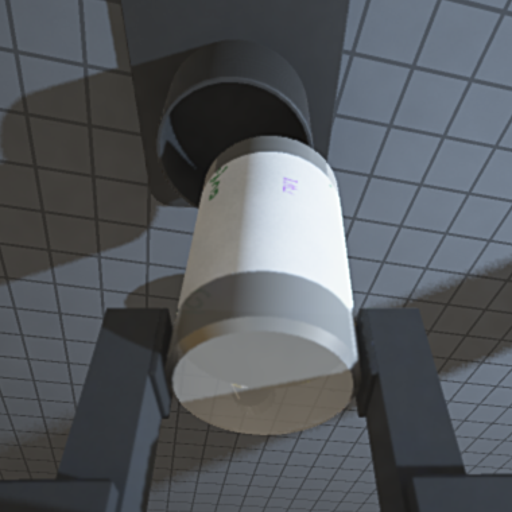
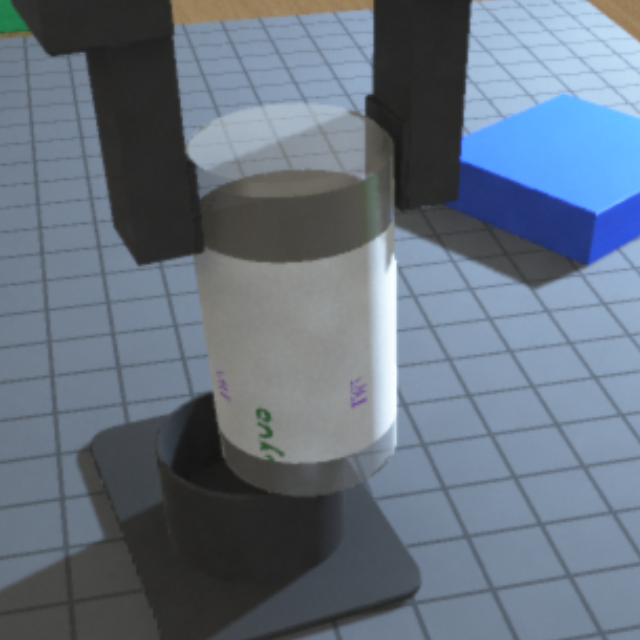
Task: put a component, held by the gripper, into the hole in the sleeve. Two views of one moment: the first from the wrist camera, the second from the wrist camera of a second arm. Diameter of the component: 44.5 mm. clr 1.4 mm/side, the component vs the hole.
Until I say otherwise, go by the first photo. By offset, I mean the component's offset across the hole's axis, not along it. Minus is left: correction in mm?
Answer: -12.0 mm
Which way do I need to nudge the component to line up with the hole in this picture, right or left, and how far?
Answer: Left, 12.0 mm
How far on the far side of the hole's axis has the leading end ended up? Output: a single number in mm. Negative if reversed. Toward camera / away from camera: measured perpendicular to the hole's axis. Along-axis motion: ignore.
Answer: +12.4
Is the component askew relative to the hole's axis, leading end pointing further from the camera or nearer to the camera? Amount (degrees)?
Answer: Further, 1°
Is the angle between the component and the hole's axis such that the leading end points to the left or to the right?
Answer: Right
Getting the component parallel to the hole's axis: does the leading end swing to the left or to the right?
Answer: Left
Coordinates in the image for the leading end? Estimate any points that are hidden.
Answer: (270, 195)
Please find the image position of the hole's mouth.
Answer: (235, 156)
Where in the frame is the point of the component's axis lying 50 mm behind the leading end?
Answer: (266, 301)
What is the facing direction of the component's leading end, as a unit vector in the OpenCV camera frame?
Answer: [0.01, -0.72, 0.70]
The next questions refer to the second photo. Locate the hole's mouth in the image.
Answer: (250, 436)
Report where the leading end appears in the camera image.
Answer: (309, 446)
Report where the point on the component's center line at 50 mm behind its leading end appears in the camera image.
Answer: (295, 265)
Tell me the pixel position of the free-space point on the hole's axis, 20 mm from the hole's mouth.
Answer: (245, 371)
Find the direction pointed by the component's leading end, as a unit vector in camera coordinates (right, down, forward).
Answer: [0.04, 0.71, 0.70]
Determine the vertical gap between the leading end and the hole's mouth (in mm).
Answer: 2.3 mm
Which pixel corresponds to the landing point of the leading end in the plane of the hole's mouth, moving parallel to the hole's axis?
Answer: (310, 453)
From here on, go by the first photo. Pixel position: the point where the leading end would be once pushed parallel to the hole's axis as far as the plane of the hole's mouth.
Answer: (270, 191)
